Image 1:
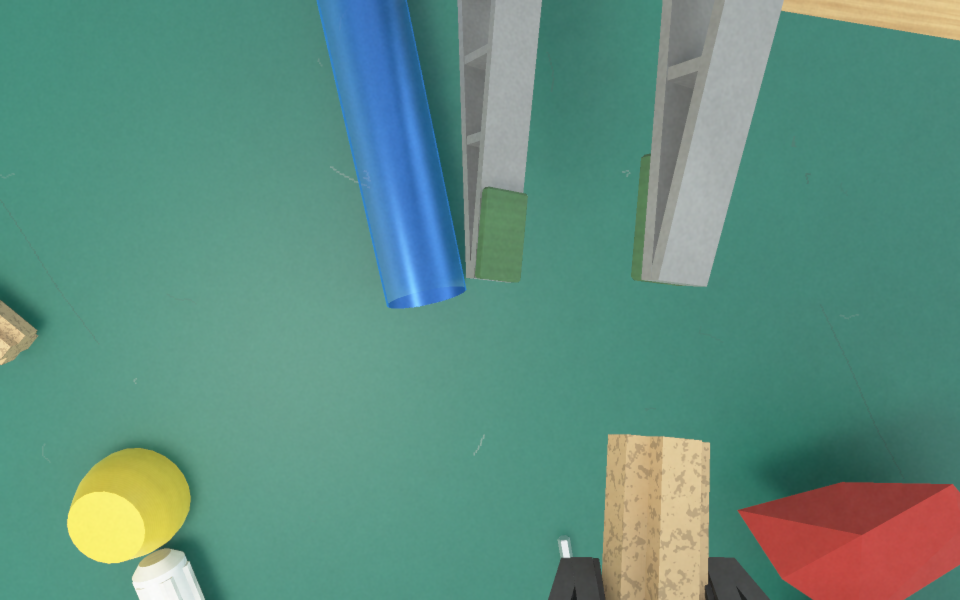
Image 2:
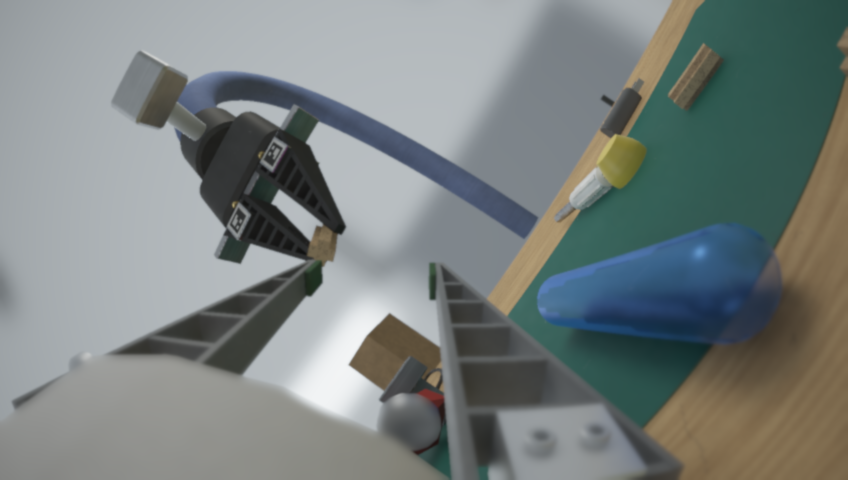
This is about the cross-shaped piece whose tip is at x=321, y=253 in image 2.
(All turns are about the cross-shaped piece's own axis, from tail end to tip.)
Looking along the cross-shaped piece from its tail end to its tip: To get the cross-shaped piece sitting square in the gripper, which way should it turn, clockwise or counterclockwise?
counterclockwise
